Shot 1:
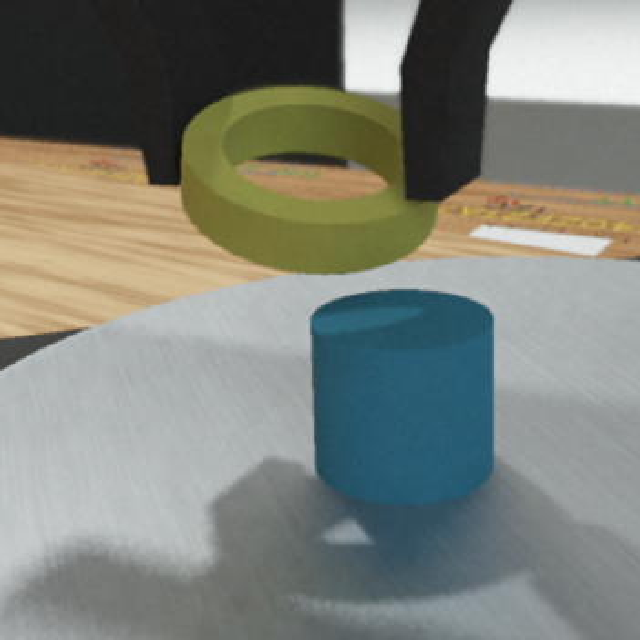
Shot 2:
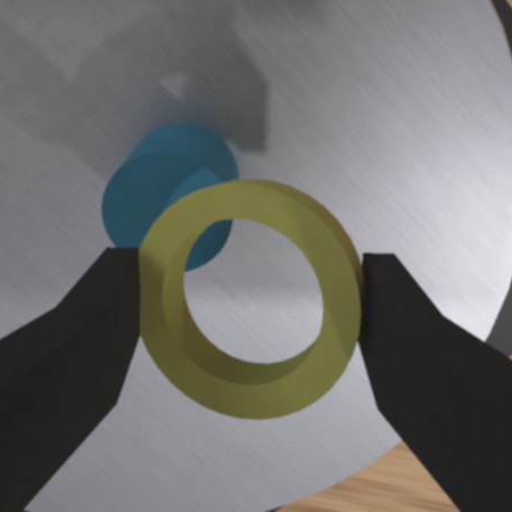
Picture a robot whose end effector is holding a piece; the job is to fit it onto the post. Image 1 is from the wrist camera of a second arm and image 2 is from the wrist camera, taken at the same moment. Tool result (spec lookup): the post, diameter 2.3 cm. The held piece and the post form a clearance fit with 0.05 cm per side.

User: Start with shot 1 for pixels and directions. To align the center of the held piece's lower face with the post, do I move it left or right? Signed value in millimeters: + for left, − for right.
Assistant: -11.5
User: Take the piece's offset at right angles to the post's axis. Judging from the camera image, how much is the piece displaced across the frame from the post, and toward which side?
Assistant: 11.5 mm toward the left
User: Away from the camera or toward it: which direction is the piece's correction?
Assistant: Toward the camera.
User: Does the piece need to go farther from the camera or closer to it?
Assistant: Closer to the camera, by 12.5 mm.
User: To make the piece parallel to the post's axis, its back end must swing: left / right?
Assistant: left
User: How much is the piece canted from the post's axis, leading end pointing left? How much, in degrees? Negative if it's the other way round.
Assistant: 7.5
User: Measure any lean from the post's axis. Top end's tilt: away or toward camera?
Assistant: toward
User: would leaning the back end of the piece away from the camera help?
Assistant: yes
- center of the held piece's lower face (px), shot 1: x=309, y=198
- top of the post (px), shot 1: x=401, y=317
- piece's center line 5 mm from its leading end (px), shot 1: x=312, y=167
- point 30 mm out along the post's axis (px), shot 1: x=397, y=80
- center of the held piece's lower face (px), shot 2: x=254, y=287
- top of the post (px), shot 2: x=166, y=215
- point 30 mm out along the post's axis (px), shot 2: x=123, y=313
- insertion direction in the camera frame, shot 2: [0.03, -0.33, 0.94]
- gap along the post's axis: 12.6 mm
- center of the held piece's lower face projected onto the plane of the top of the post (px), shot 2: x=256, y=250
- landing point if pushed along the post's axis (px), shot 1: x=312, y=288
